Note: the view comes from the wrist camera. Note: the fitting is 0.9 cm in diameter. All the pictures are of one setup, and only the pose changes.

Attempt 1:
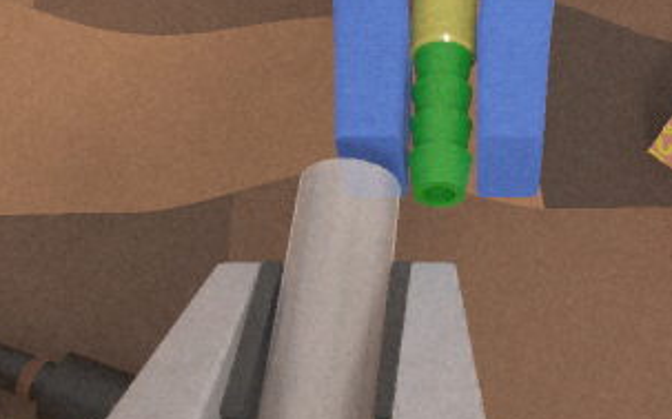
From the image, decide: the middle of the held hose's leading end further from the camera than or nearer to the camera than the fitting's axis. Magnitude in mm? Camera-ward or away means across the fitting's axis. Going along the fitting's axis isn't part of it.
nearer, 2.3 mm
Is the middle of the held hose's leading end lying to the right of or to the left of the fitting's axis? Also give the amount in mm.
left, 11.8 mm
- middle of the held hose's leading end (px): (350, 183)
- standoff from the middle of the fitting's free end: 0.4 mm

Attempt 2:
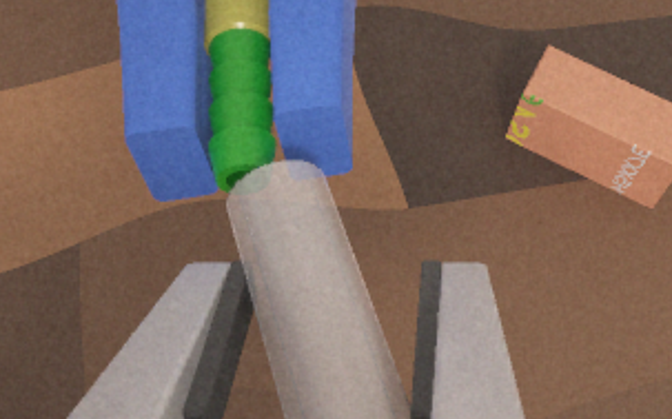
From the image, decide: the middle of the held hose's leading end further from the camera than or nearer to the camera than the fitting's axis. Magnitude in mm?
further, 0.8 mm
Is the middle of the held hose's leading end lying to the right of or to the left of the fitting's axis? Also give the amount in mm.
right, 4.2 mm
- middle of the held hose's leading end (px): (276, 192)
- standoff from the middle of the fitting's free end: 1.8 mm

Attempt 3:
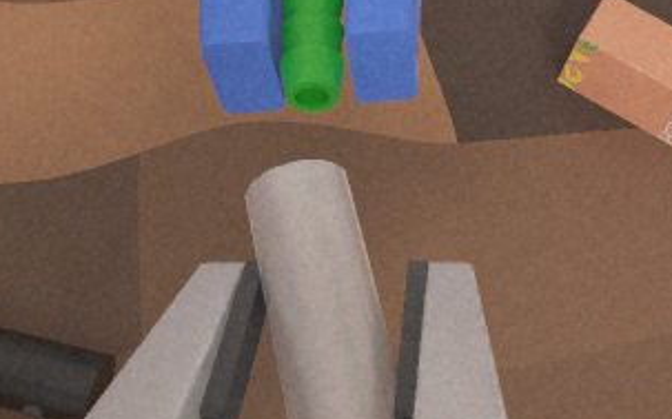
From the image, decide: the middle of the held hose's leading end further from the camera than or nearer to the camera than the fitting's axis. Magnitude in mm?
further, 4.5 mm
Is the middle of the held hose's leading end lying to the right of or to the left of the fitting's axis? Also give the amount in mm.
left, 1.9 mm
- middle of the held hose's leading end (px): (296, 185)
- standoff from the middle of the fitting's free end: 10.9 mm

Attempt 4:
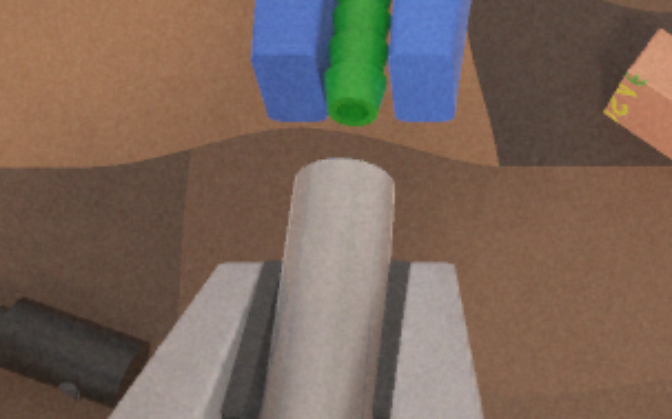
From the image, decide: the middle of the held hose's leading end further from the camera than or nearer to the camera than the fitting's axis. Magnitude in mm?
0.0 mm
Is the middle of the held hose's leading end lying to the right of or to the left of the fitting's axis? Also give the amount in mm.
0.0 mm
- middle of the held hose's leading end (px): (345, 183)
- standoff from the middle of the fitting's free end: 11.4 mm

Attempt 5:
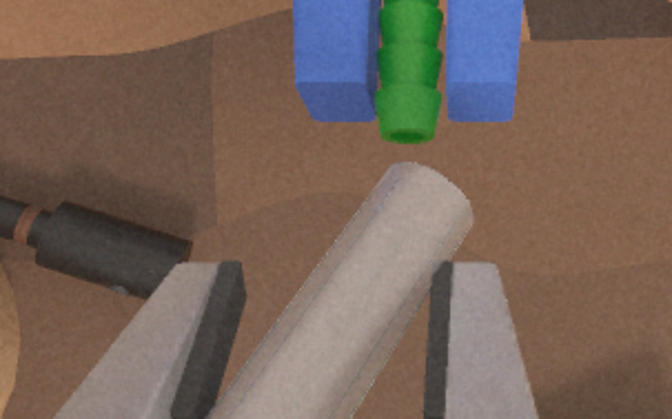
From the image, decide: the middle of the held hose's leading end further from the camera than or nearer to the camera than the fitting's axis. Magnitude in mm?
further, 4.5 mm
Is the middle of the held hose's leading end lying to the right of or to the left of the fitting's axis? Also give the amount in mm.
right, 3.2 mm
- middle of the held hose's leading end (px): (430, 196)
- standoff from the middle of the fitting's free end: 6.7 mm

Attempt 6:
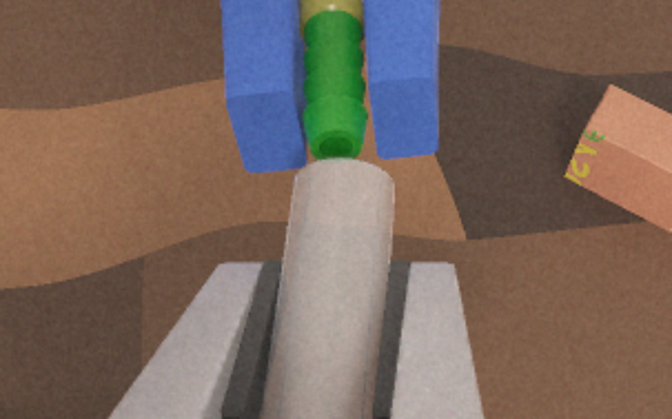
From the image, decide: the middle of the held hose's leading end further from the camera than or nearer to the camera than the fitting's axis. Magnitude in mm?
further, 1.1 mm
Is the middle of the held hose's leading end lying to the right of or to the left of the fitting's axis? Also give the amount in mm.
right, 1.0 mm
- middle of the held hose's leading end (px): (345, 183)
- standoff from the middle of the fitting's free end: 5.4 mm

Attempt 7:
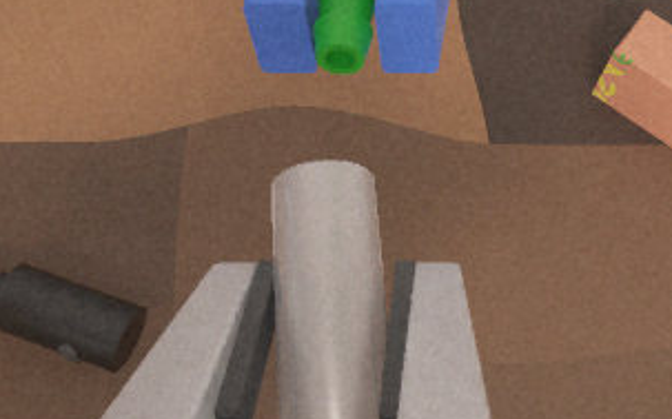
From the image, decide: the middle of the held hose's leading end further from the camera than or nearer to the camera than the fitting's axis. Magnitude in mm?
nearer, 1.3 mm
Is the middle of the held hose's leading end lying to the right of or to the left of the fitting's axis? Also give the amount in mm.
left, 0.3 mm
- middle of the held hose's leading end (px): (323, 181)
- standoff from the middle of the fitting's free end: 21.5 mm

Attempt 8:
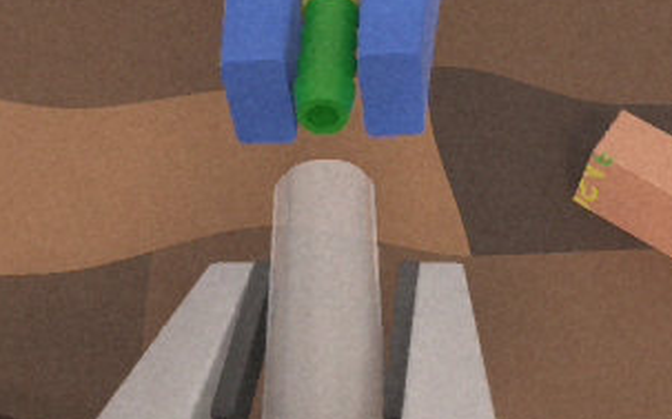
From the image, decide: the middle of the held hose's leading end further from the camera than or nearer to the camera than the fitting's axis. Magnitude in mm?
further, 4.0 mm
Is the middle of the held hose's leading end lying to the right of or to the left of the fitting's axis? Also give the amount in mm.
right, 1.1 mm
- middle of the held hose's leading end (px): (324, 192)
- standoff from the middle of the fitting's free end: 10.3 mm
